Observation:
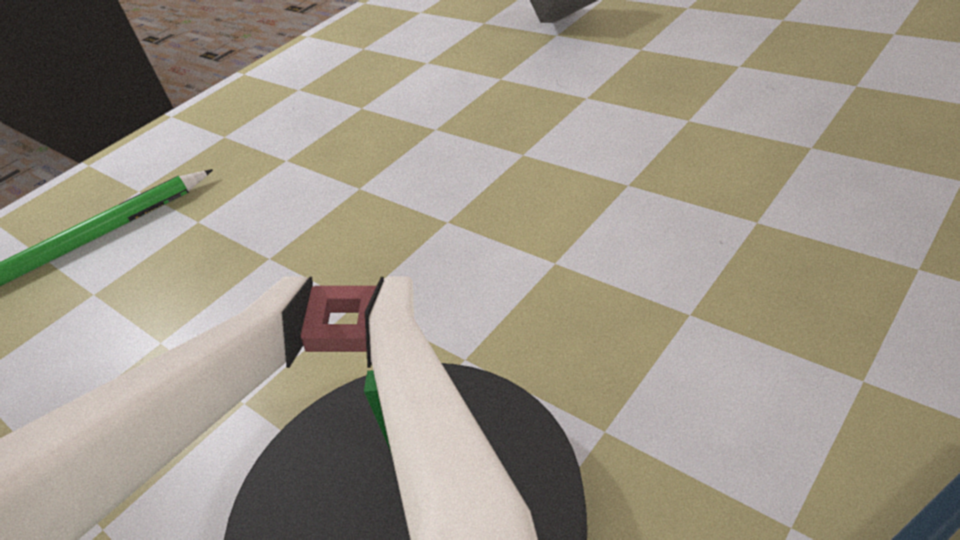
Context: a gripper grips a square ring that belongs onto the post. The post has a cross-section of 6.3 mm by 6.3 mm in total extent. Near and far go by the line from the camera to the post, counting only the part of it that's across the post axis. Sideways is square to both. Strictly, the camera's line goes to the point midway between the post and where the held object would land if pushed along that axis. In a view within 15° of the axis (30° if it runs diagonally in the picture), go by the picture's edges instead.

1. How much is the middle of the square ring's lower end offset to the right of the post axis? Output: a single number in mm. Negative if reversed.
-2.2
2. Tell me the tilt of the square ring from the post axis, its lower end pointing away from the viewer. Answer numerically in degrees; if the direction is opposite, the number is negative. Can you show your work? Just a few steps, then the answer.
If it were straight, the square ring would be seen about 48° from end-on
It's seen about 42° from end-on
Its top leans 48 - 42 = 6° toward the viewer, so its lower end points away from the viewer
Answer: 6
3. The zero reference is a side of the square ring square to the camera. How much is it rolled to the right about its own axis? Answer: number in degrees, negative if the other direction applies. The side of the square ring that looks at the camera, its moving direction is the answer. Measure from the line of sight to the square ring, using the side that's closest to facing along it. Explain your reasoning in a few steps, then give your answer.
Across its lower end, its midline runs from (310,325) to (379,325)
Square to the camera, that would run from (310,333) to (378,318)
So it's rolled about 16° to the left
Answer: -16
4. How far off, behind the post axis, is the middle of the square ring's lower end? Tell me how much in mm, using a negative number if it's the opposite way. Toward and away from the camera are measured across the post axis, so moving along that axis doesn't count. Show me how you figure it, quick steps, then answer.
Lower end at (344,325), post at (378,379)
Gap along the axis ≈ 23.9 mm
Pushed straight on, it lands at (375,397)
Its miss has a component of 14.8 px toward the viewer
Scale that way ≈ 3.24 px/mm
Offset = 14.8 / 3.24 = 4.6 mm
Answer: -4.6
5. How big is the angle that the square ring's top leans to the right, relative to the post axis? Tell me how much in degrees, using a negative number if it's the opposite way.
8
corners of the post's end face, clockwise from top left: (367,370), (392,367), (390,389), (363,391)
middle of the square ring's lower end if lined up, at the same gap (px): (348,308)
